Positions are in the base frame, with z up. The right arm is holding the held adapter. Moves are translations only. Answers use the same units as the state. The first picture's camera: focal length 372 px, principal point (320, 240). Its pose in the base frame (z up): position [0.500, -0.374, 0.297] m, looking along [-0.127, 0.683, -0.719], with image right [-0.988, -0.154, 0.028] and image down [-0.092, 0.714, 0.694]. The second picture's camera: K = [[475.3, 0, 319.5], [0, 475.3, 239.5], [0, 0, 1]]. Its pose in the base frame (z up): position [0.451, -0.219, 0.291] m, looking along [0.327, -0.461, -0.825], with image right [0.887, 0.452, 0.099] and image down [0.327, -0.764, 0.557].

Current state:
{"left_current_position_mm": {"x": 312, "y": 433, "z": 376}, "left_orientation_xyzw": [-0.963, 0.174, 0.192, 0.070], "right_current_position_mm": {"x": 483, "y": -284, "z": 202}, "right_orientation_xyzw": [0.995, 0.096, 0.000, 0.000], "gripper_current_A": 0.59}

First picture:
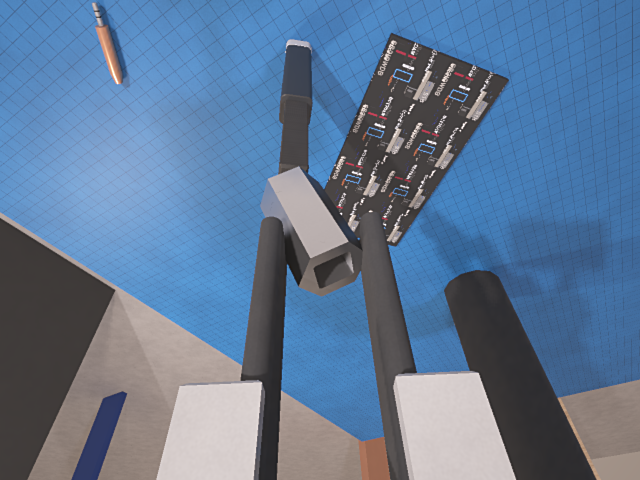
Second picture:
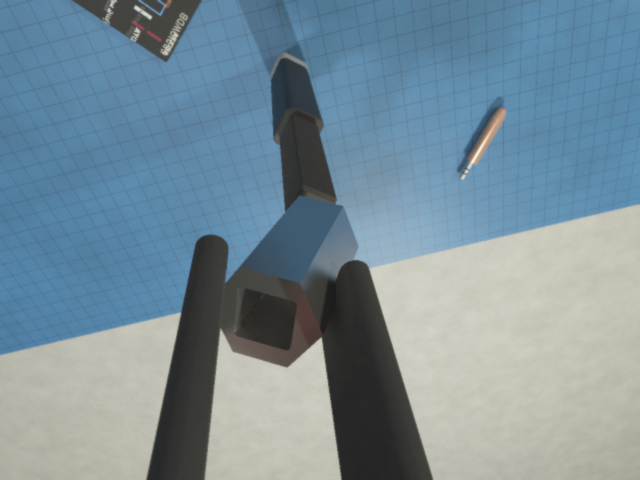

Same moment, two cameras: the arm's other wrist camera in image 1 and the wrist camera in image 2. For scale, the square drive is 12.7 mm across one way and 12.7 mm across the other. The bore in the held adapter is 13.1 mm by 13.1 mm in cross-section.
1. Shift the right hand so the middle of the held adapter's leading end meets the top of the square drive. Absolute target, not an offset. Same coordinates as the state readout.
{"x": 482, "y": -283, "z": 190}
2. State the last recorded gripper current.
0.59 A
